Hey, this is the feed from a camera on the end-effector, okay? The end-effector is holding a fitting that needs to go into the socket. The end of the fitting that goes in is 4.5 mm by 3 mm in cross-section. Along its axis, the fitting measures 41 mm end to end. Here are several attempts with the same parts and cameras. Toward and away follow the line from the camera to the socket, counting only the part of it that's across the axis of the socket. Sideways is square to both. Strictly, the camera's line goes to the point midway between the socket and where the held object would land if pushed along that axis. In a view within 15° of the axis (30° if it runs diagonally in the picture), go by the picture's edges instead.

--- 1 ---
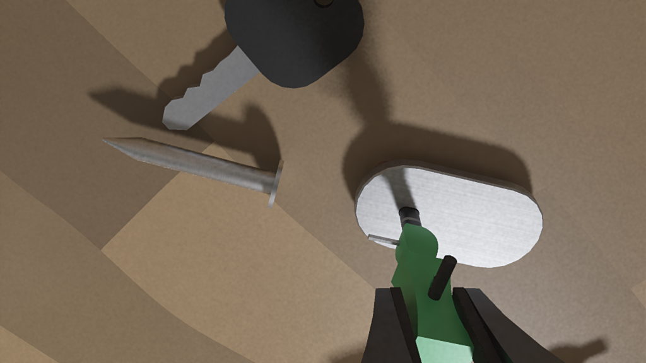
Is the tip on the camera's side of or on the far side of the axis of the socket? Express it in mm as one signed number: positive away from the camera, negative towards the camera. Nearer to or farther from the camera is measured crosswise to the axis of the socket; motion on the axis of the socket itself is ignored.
0
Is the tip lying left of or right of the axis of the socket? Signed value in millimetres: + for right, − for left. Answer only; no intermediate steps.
0
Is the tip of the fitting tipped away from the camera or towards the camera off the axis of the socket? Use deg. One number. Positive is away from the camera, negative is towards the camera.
0
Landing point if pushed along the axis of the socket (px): (408, 213)

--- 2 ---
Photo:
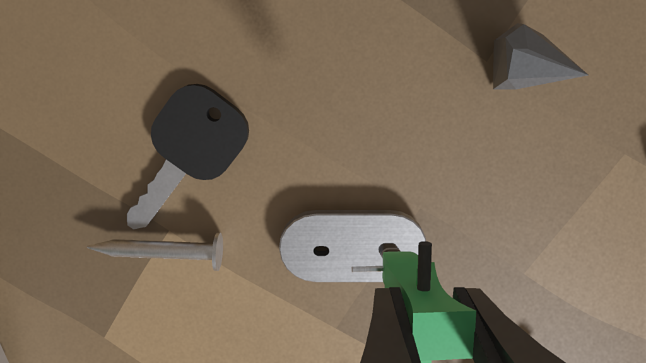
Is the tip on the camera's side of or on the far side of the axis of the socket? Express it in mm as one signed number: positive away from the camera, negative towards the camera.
-13
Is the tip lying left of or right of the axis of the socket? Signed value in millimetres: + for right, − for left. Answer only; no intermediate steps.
+17
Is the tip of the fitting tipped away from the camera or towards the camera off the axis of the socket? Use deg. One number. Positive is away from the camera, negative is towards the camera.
+7
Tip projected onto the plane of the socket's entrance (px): (375, 204)

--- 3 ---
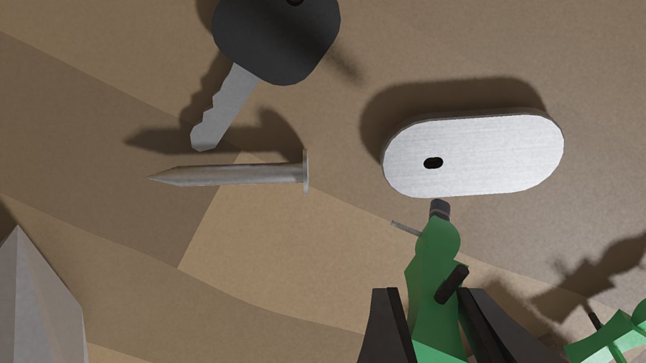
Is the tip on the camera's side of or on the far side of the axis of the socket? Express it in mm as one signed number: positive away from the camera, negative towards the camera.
+2
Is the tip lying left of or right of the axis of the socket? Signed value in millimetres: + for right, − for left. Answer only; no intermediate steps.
-2
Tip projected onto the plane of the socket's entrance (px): (429, 172)

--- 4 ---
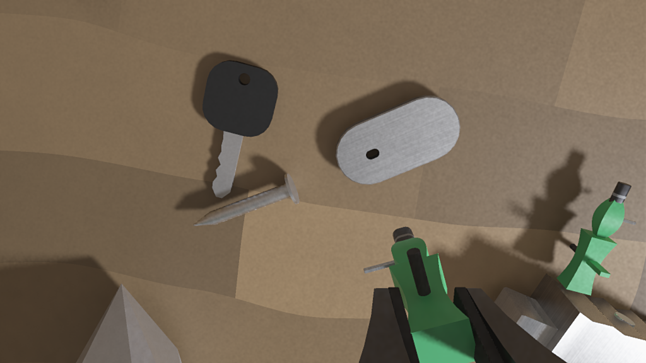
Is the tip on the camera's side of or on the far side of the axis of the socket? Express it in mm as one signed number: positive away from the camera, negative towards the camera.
+2
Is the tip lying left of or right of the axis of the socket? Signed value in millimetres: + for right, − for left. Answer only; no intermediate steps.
0
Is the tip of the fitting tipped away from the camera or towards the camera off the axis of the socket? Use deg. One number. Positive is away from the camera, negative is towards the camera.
0
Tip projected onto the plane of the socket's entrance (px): (375, 159)

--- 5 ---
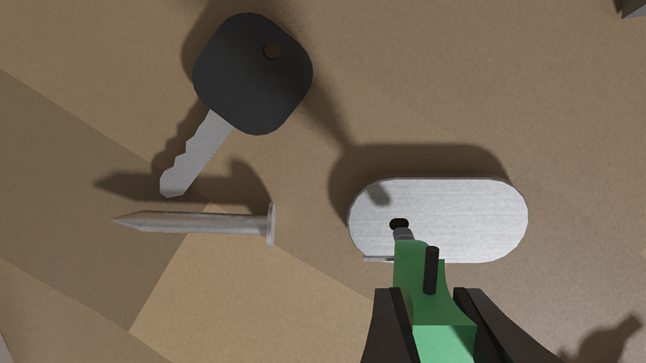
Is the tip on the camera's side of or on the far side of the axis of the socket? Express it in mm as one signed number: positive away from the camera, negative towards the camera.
0
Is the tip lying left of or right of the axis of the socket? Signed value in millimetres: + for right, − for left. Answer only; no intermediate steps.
0
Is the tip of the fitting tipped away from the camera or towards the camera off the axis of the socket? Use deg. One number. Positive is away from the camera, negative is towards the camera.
0
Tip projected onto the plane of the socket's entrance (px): (399, 224)

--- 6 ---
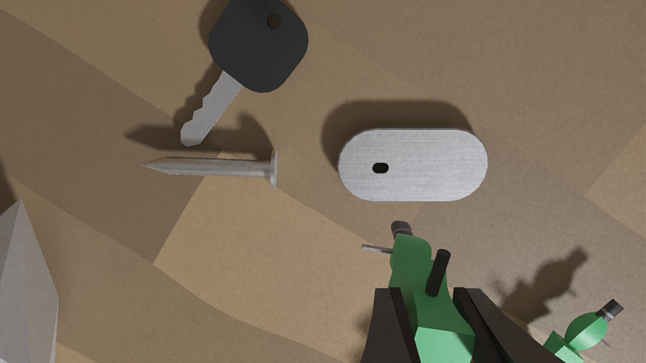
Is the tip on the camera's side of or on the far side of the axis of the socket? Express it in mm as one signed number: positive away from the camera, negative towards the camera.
+3
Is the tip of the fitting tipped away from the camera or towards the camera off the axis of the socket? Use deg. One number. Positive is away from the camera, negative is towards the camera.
-2
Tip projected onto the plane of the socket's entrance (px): (383, 178)

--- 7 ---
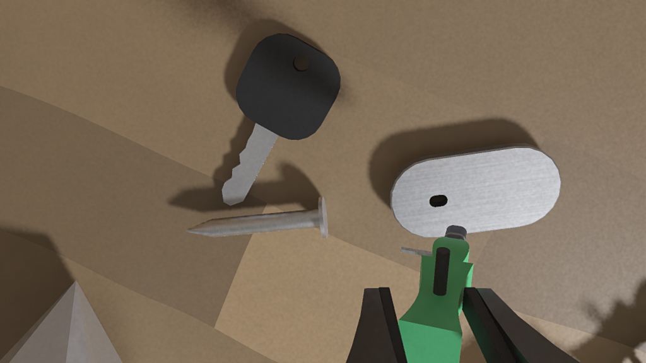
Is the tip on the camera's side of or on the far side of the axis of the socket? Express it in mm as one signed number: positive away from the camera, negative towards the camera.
+1
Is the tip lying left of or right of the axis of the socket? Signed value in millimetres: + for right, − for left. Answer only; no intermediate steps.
+1
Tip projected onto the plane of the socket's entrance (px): (443, 201)

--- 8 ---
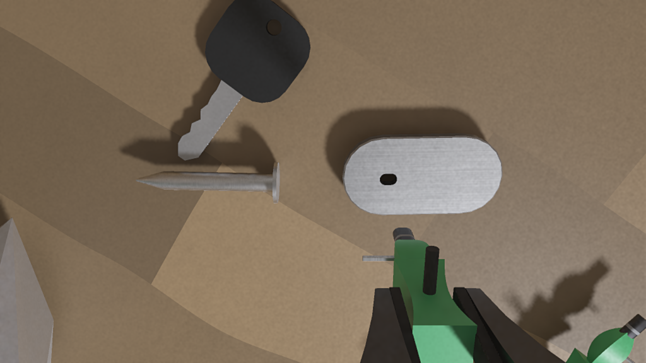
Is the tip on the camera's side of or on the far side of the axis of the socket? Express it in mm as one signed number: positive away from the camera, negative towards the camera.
+5
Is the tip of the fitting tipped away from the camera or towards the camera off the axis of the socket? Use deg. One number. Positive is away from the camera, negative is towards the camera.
0
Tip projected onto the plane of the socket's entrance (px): (389, 196)
